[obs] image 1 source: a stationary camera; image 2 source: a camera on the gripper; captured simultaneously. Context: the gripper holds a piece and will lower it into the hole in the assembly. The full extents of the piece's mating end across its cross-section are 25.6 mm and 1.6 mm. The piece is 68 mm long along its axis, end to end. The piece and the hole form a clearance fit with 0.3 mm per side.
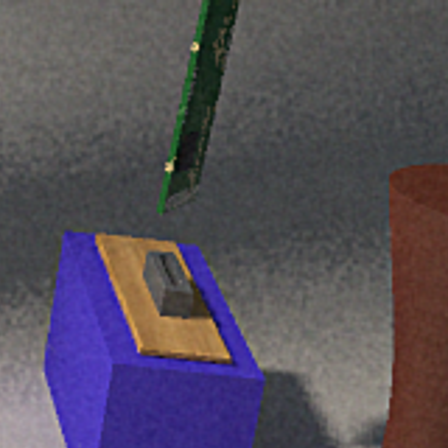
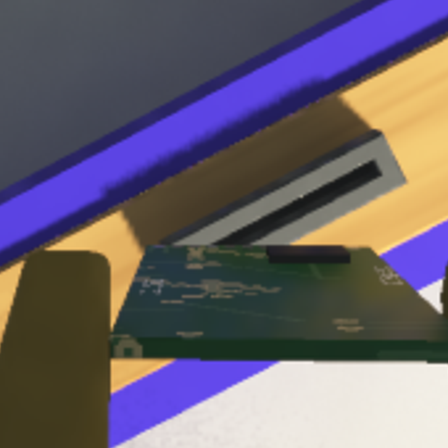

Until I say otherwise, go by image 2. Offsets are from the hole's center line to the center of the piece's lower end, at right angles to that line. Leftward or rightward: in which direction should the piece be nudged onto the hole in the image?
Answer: Rightward

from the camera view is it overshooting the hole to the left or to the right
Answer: to the left

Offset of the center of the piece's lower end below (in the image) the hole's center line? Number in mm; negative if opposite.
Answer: 2.7

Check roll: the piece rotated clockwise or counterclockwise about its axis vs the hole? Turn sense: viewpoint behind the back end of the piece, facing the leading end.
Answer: clockwise

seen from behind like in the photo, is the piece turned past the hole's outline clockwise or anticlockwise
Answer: clockwise

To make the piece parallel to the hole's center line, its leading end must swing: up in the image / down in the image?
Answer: up

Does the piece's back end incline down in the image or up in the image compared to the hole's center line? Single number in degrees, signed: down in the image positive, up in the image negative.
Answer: -2

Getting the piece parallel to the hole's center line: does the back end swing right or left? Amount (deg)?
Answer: right, 4°

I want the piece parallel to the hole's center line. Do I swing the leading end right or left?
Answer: left

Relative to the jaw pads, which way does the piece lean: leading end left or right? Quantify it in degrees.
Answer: right, 4°
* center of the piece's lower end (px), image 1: (176, 206)
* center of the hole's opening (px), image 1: (170, 270)
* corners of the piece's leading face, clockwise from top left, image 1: (156, 212), (189, 198), (195, 200), (162, 214)
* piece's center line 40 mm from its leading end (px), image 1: (212, 43)
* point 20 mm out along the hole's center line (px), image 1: (184, 190)
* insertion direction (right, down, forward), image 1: [-0.14, 0.90, 0.42]
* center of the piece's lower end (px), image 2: (257, 252)
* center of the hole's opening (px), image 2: (284, 215)
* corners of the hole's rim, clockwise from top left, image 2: (187, 256), (373, 159), (381, 174), (195, 271)
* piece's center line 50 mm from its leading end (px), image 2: (276, 314)
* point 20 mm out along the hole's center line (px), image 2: (304, 234)
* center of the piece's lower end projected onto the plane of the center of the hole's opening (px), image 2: (246, 236)
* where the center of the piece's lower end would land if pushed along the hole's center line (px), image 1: (166, 263)

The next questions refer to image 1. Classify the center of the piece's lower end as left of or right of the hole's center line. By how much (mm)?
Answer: left, 1.3 mm

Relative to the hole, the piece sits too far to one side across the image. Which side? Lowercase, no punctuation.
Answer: left
